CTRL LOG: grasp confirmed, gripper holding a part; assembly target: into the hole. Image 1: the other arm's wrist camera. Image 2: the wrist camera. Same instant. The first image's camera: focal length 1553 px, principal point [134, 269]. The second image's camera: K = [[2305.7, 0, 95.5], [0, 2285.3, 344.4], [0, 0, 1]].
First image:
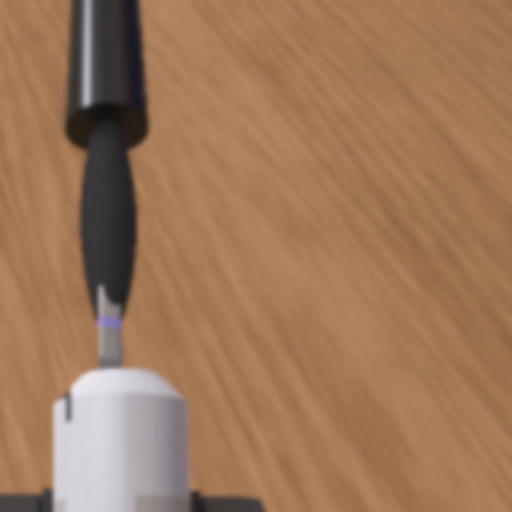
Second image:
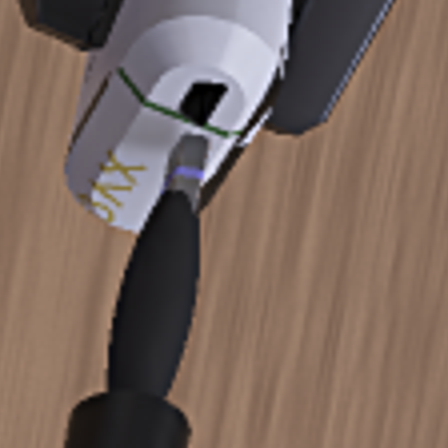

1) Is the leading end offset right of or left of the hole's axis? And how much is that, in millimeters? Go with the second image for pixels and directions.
0.4 mm left
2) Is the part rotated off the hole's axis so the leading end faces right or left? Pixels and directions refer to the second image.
Right
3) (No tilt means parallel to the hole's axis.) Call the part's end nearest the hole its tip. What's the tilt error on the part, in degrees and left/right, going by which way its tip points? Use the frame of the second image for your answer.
3° right
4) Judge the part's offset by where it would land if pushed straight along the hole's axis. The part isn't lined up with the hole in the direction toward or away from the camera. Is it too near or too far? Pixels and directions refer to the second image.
Too far
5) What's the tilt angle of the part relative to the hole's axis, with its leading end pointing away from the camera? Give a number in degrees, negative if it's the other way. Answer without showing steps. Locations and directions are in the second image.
-9
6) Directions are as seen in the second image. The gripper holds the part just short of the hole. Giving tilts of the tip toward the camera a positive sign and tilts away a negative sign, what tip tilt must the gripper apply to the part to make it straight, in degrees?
-9°
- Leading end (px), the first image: [110, 367]
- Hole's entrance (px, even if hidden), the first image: [118, 377]
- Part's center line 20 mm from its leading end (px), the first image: [107, 168]
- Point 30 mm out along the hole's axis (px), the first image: [115, 55]
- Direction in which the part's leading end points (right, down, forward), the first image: [0.02, 0.91, -0.42]
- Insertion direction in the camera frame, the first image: [0.01, 0.97, -0.26]
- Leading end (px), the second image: [188, 147]
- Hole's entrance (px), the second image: [200, 101]
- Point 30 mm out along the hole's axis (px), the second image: [154, 415]
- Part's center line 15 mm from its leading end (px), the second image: [153, 315]
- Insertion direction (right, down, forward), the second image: [0.13, -0.74, 0.66]
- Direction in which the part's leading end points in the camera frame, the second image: [0.19, -0.83, 0.53]
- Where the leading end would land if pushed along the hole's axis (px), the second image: [191, 133]
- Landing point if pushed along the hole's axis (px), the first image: [110, 384]
